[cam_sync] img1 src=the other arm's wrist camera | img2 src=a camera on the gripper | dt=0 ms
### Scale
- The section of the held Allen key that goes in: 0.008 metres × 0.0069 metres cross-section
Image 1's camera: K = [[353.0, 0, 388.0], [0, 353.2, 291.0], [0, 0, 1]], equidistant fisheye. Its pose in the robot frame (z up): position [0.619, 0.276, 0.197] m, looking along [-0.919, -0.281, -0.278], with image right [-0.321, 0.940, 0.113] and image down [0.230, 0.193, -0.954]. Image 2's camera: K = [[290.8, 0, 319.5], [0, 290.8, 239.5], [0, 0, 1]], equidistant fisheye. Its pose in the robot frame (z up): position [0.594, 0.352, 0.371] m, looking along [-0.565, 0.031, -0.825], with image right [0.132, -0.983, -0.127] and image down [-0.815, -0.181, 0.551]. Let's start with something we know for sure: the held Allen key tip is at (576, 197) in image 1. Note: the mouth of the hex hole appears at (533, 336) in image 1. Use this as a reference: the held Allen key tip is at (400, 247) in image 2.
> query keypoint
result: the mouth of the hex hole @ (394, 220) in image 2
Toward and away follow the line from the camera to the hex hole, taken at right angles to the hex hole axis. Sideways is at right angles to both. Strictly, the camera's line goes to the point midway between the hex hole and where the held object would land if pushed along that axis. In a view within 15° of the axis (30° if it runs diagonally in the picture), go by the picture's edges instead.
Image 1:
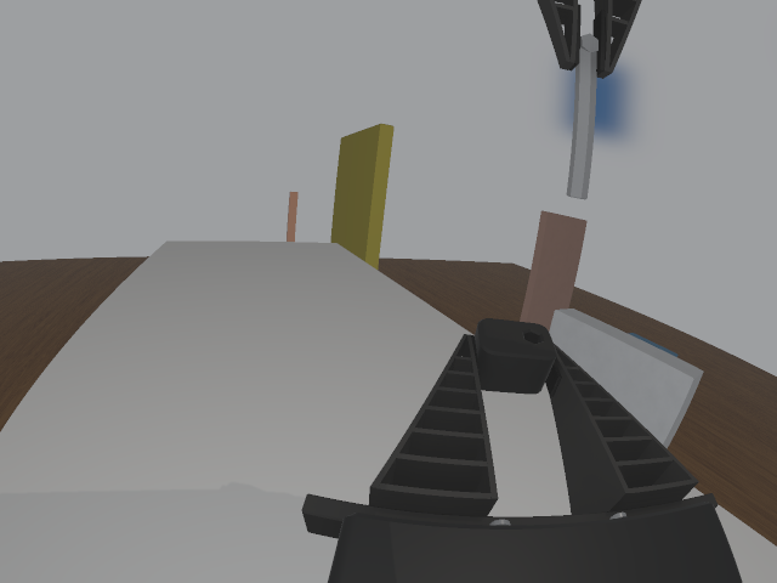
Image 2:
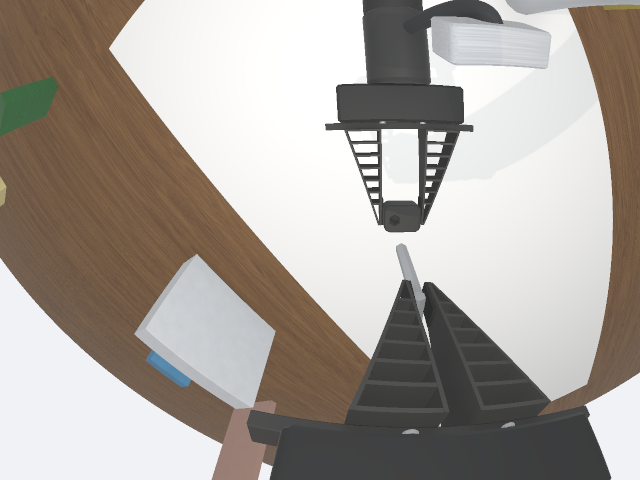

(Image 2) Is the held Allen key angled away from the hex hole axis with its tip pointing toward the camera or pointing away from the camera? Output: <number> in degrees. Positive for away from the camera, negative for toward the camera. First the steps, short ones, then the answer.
If it were straight, the held Allen key would be seen about 22° from end-on
It's seen about 31° from end-on
Its rear end leans 31 - 22 = 9° away from the camera, so its tip points toward the camera
Answer: -9
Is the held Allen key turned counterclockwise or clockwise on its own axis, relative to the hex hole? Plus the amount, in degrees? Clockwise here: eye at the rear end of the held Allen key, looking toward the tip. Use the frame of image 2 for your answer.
Counterclockwise, 1 degree
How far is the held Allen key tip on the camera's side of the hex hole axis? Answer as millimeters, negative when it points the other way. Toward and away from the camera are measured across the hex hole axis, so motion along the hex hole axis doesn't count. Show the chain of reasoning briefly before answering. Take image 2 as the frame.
Image 2: tip at (400, 247), hex hole at (394, 220)
Image 1: tip at (576, 197), hex hole at (533, 336)
Let g be the gap along the axis, d the offset away from image 2's camera, and s the offset to the right in image 2
s ≈ -4.0 mm
In image 2 it looks 19.0 mm out along the axis: 0.29 g + 0.96 d + 0.03 s = 19.0
In image 1 it looks 52.6 mm out along the axis: 0.84 g + 0.37 d - 0.4 s = 52.6
Solving: g = 59.9 mm, d = 1.8 mm
Answer: -1.8
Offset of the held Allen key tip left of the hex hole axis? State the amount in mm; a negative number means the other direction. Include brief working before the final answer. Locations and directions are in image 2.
Tip at (400, 247), hex hole at (394, 220)
Gap along the axis ≈ 59.9 mm
Pushed straight in, it lands at (391, 224)
Its miss has a component of 4.5 px left
Scale that way ≈ 1.12 px/mm
Offset = 4.5 / 1.12 = 4.0 mm
Answer: 4.0
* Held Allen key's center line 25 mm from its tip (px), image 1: (583, 130)
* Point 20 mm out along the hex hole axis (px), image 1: (546, 295)
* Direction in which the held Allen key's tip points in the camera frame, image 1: [-0.05, 0.93, 0.37]
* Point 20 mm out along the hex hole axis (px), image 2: (397, 226)
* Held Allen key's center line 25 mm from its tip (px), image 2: (407, 267)
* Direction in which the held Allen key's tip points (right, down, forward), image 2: [0.08, -0.46, 0.88]
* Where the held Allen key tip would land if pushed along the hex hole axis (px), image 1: (537, 332)
